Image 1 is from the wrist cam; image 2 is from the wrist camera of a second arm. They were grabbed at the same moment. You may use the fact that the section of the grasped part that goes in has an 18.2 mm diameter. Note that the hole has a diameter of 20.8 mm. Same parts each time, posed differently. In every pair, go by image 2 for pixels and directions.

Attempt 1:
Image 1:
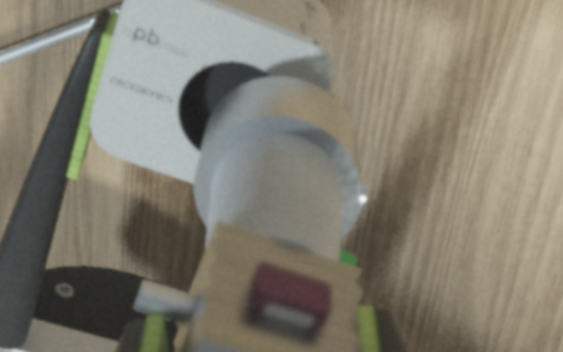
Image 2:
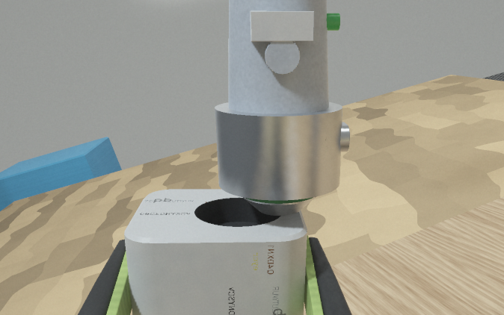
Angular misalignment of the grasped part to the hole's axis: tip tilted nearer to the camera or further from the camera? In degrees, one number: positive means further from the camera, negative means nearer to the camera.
0

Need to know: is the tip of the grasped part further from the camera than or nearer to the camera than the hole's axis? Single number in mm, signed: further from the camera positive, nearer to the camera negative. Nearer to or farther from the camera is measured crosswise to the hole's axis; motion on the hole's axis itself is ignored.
0.2

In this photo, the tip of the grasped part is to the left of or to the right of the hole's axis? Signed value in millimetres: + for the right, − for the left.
9.7
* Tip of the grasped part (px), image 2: [279, 208]
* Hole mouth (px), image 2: [238, 211]
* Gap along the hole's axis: 0.6 mm

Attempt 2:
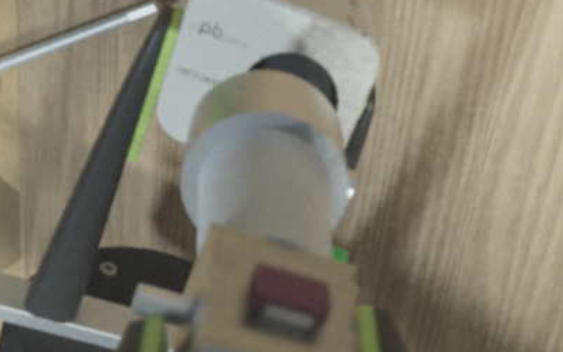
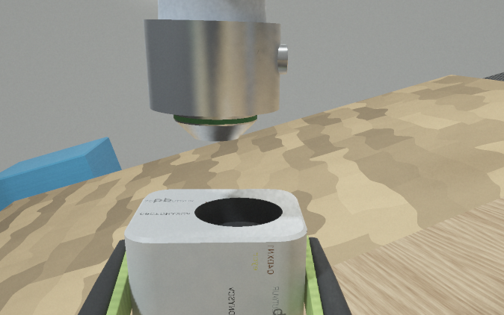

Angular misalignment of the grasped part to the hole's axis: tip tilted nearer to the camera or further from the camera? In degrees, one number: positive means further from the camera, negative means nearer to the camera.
0

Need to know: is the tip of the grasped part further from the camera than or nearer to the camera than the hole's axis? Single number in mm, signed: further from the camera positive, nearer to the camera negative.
0.7

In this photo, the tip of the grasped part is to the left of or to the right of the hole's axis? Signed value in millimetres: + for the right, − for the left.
-4.8
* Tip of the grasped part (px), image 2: [216, 136]
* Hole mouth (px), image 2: [238, 211]
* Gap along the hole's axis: 17.5 mm

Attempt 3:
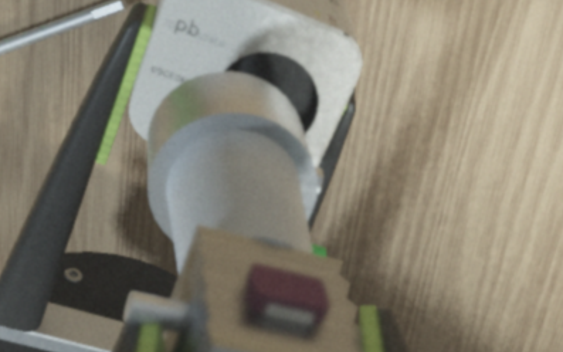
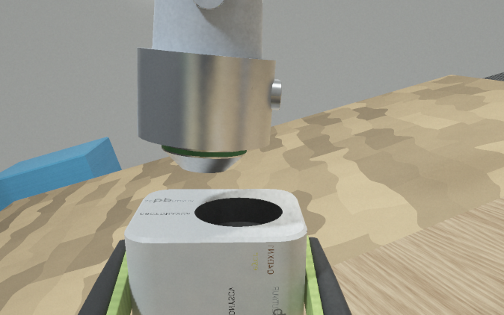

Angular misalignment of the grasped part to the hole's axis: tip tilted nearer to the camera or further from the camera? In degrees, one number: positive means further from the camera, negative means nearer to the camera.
-2

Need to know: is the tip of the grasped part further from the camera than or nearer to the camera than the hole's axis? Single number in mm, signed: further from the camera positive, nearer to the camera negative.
-3.2

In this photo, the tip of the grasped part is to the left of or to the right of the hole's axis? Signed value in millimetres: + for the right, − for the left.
-7.7
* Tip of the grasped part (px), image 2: [204, 167]
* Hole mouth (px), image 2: [238, 211]
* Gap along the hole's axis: 11.5 mm
